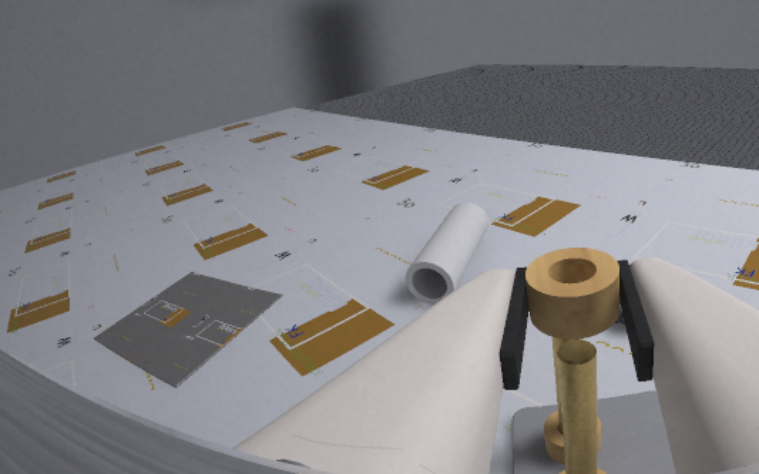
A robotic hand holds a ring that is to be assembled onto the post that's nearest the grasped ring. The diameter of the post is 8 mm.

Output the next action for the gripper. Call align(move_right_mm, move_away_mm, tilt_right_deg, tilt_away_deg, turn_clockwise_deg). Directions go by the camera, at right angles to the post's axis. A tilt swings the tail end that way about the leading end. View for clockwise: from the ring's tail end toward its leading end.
align(0.0, 0.0, 0, 0, 0)
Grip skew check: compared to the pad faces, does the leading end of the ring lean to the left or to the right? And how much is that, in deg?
0°
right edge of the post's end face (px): (593, 348)
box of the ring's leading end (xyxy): [530, 287, 619, 340]
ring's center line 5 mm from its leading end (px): (573, 291)
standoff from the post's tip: 9.9 mm
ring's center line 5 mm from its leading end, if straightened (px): (573, 291)
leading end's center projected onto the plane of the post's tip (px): (576, 350)
